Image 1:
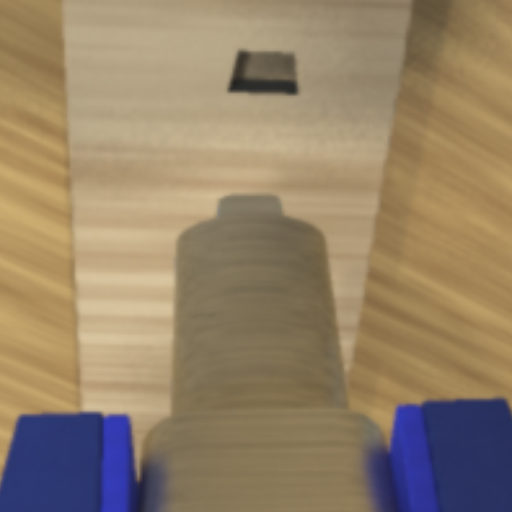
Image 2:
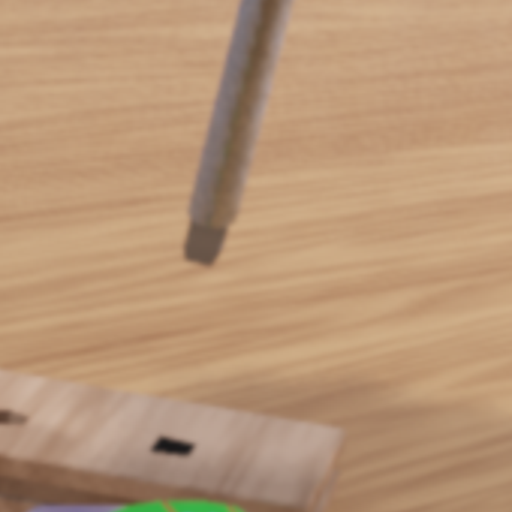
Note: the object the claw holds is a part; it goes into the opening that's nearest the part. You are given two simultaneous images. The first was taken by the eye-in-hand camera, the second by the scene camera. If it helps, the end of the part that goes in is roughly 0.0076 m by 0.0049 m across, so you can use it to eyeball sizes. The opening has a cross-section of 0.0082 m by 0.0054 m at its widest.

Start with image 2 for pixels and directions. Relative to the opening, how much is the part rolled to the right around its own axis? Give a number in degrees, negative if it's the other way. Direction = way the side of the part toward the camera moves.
3.5

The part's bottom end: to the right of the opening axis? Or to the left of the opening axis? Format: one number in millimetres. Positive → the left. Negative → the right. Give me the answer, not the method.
0

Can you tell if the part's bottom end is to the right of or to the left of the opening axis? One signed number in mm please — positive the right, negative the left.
0

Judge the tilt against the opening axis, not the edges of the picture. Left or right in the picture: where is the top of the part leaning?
Right

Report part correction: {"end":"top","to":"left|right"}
{"end":"top","to":"left"}

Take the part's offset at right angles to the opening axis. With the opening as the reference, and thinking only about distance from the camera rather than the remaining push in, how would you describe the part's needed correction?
Closer to the camera

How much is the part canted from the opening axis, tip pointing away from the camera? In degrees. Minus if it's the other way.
0.7
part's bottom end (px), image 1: (249, 209)
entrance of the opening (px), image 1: (264, 72)
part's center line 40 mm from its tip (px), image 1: (263, 483)
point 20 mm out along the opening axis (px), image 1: (271, 177)
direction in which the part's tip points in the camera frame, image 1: [-0.01, -0.64, 0.77]
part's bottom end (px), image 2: (200, 260)
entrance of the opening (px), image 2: (173, 446)
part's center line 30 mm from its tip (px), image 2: (257, 38)
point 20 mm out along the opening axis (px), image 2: (192, 303)
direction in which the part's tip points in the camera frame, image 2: [-0.21, 0.90, 0.38]
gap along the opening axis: 25 mm
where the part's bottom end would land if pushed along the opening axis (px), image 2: (175, 442)
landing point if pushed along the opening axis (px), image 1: (243, 73)
